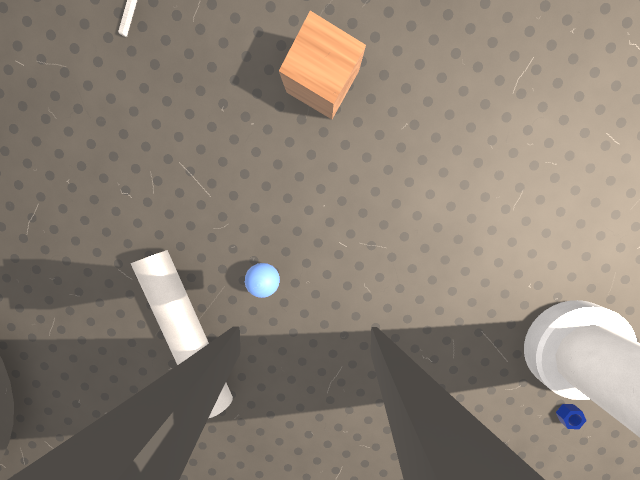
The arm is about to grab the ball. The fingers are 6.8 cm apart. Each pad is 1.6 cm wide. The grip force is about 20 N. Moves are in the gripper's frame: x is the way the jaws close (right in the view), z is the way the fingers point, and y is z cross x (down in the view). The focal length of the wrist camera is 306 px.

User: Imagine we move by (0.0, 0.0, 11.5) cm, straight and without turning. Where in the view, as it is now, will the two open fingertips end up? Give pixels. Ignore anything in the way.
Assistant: (275, 279) and (351, 280)

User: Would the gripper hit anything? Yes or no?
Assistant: Yes

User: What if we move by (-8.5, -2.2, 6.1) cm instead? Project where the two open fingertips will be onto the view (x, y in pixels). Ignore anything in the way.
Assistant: (143, 269) and (238, 269)

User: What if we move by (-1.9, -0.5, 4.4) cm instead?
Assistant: (228, 301) and (331, 301)
